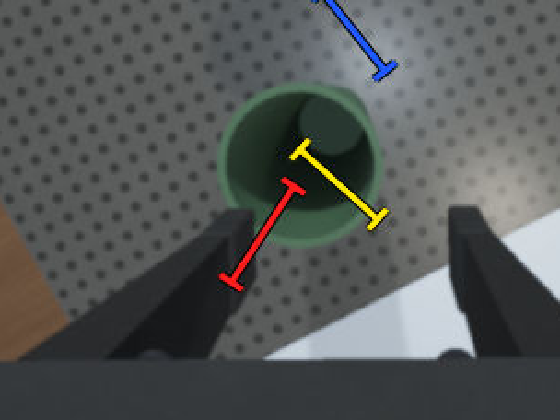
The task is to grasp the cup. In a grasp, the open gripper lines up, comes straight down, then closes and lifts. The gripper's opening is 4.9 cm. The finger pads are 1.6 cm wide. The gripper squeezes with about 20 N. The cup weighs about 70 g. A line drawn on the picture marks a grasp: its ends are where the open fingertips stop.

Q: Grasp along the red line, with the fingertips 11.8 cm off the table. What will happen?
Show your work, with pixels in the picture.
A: Open fingertips: [231, 282] and [293, 186]
Way in: clear.
Between the pads: nothing. They close 0.3 cm short of it.
Answer: The fingers miss it, and close on air.
